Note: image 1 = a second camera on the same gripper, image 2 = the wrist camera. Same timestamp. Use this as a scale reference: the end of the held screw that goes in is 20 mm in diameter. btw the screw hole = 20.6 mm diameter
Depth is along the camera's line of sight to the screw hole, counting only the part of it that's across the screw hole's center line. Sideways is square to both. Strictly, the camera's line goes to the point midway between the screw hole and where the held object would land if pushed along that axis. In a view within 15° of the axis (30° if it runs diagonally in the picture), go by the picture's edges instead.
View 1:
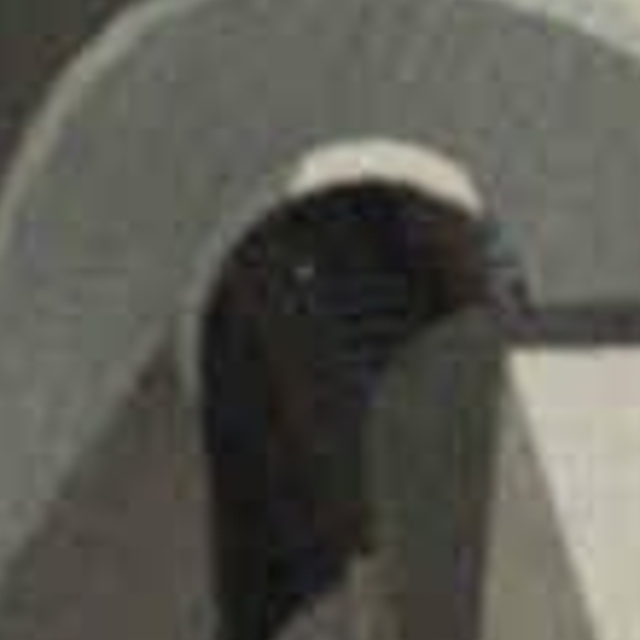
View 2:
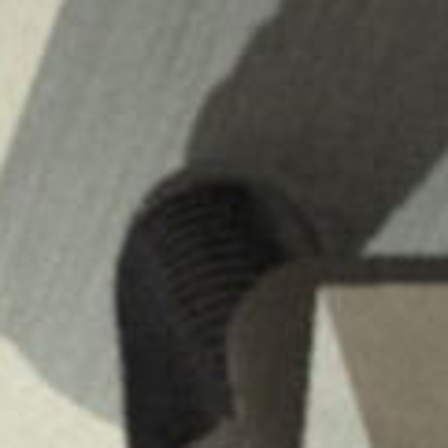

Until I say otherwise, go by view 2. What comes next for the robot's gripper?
Tilt the held screw's tail end 15.3 degrees to the left and 4.5 degrees toward the top of the picture, pivoting on its tip. Then slide it straight in.
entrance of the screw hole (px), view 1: (341, 309)
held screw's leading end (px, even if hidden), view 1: (358, 332)
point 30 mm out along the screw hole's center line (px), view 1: (530, 560)
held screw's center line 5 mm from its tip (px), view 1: (365, 365)
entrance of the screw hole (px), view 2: (225, 269)
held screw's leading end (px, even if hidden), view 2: (218, 274)
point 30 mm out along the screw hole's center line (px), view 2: (157, 375)
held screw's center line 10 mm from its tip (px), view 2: (226, 317)
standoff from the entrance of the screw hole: 3 mm
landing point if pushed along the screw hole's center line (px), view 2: (223, 266)
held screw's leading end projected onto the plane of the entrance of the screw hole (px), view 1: (344, 313)
